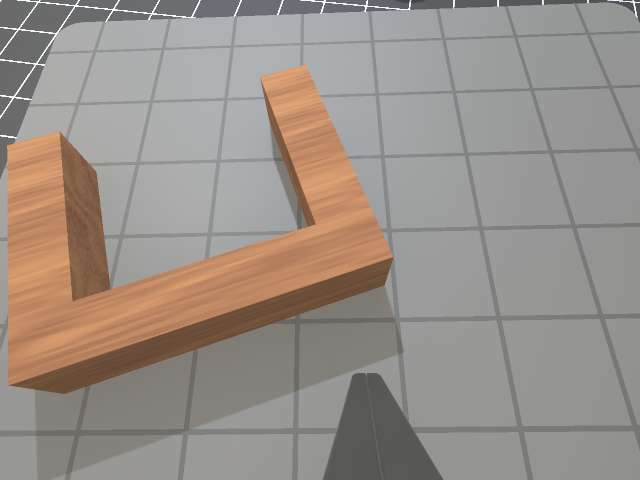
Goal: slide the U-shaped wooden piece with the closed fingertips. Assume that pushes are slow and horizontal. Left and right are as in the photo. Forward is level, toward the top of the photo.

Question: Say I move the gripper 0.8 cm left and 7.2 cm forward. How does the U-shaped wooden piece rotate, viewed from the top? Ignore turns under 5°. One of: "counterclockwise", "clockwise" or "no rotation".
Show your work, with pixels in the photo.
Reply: The push goes from [366, 379] to [338, 192].
In the photo, it goes mostly up.
The center of mass is at [201, 239]. Projected to the push's height, it's at [204, 243].
The push's line passes right of the center of mass.
Pushing up, right of the center of mass, turns it counterclockwise.
Answer: counterclockwise

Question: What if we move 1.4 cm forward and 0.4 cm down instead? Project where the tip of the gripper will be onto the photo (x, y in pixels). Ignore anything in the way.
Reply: [363, 338]

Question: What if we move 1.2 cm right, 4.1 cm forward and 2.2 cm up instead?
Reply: [401, 235]
